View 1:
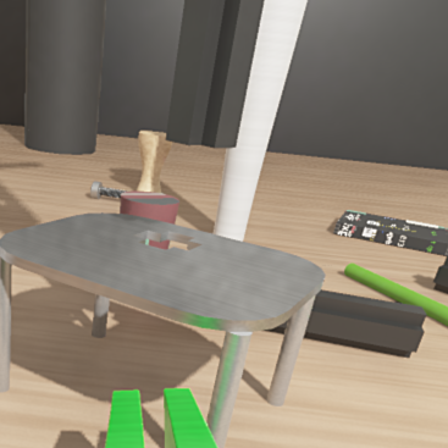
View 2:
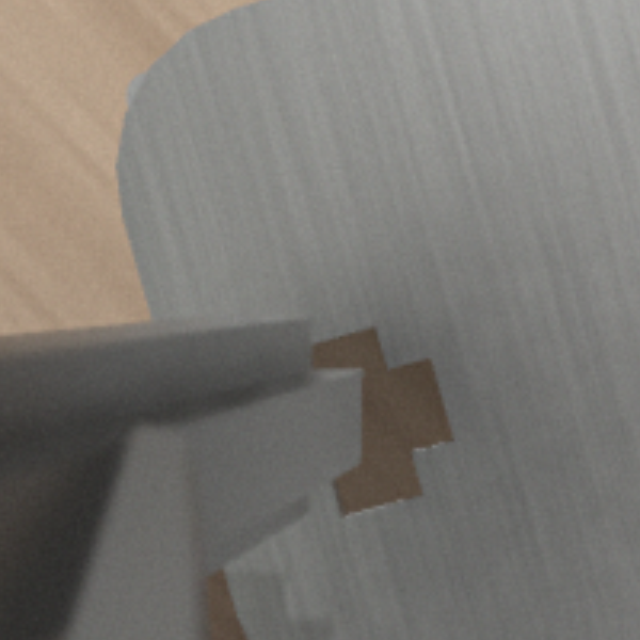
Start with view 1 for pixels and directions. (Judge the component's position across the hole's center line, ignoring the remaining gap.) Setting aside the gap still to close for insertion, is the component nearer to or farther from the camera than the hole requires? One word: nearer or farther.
farther
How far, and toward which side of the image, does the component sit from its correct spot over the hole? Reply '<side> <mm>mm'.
right 4.5mm
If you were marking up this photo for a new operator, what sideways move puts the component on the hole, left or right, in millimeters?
Left, 4.5 mm
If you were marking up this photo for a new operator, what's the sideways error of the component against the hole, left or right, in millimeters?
Right, 4.5 mm
